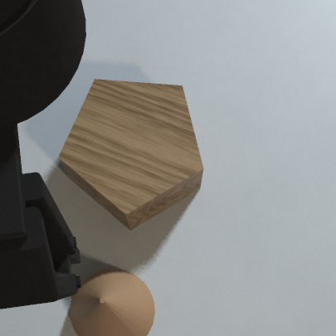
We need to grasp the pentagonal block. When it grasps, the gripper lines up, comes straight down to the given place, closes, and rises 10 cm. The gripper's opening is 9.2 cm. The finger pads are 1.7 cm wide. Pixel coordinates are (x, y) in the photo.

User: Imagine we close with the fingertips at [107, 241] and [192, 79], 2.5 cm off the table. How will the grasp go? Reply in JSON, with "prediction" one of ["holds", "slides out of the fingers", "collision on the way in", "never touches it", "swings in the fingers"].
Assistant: {"prediction": "holds"}
